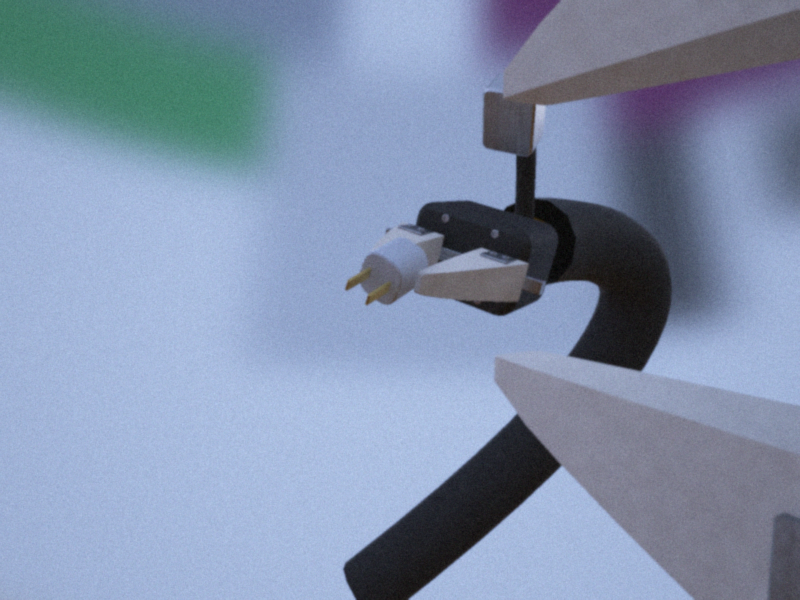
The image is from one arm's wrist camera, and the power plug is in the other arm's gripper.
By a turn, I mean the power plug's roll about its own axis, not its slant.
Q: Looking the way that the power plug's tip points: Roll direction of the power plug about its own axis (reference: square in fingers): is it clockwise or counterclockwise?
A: Counterclockwise

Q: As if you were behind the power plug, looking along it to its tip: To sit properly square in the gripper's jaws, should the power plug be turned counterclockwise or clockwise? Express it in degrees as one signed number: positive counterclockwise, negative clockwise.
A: -15.5

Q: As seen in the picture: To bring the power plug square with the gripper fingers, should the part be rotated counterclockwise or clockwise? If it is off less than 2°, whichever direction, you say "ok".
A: Counterclockwise

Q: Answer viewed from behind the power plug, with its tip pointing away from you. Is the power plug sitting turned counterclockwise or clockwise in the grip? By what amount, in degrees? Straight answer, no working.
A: Counterclockwise, 15.5°
